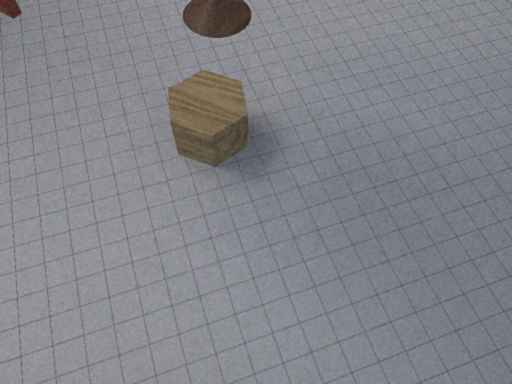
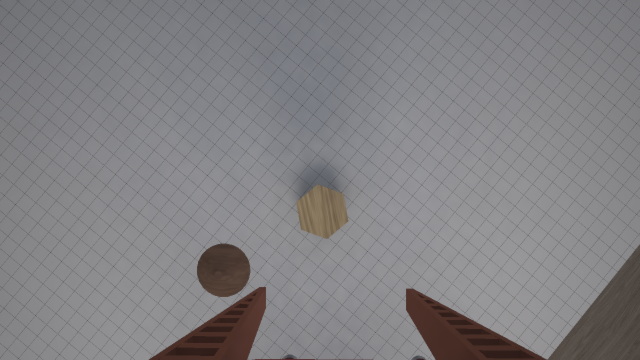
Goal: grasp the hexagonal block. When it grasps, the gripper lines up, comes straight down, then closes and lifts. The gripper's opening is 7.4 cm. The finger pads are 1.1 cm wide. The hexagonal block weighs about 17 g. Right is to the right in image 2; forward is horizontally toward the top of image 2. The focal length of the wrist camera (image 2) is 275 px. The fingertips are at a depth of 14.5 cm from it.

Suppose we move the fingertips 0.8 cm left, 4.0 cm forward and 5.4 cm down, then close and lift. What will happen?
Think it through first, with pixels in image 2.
Open fingertips: (269, 210) and (371, 212)
Their height above the table: 3.2 cm
Way in: clear.
Between the pads: nothing. They close 0.6 cm short of it.
Answer: The fingers miss it, and close on air.
